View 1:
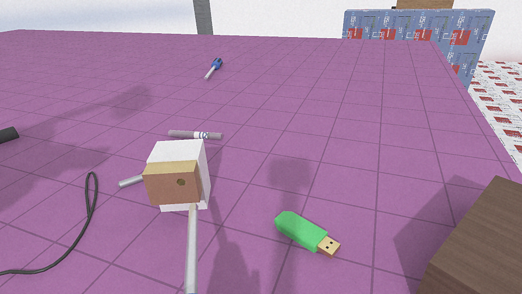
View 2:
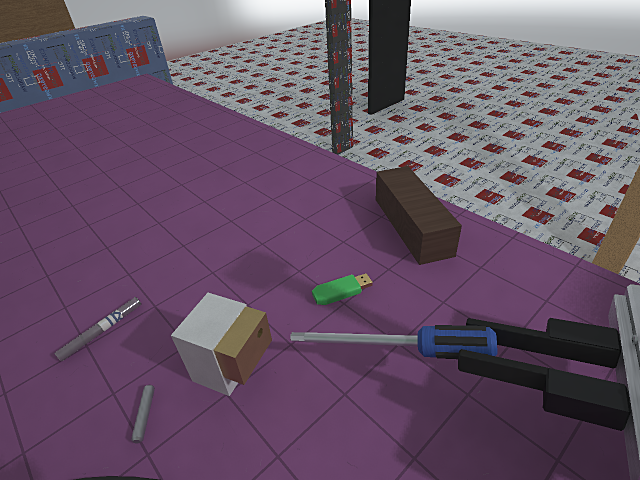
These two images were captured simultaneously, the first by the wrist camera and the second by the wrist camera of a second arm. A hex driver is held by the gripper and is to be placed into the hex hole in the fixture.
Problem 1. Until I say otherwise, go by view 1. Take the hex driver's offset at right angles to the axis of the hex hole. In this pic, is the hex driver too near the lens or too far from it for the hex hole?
Too far
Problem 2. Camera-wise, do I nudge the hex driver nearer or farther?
nearer
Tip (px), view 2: (291, 336)
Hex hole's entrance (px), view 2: (260, 332)
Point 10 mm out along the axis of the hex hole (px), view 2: (273, 337)
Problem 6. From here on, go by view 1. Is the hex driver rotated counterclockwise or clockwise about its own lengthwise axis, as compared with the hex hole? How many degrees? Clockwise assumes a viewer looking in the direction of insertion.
Hard to tell from this view: somewhere between 12° clockwise and 17° counterclockwise. I'd look again from closer, or from another side.
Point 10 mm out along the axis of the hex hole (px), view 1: (178, 190)
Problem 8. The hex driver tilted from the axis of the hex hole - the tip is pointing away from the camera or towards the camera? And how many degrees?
Away, 14°
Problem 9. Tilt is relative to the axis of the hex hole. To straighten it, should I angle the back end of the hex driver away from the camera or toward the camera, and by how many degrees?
Away from the camera, 14 degrees
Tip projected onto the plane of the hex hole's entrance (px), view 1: (197, 190)
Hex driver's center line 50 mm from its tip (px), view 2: (365, 339)
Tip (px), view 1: (193, 206)
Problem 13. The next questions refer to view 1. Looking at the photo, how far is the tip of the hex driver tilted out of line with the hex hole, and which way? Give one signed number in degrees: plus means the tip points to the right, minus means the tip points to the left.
-5°
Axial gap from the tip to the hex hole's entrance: 16.8 mm
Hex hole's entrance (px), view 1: (181, 182)
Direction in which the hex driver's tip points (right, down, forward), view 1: [-0.20, -0.32, 0.93]
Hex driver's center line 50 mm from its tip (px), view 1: (192, 254)
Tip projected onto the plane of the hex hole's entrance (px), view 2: (269, 329)
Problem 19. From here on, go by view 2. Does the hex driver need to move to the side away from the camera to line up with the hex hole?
No
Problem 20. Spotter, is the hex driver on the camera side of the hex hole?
No
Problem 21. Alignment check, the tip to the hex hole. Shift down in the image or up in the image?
Down
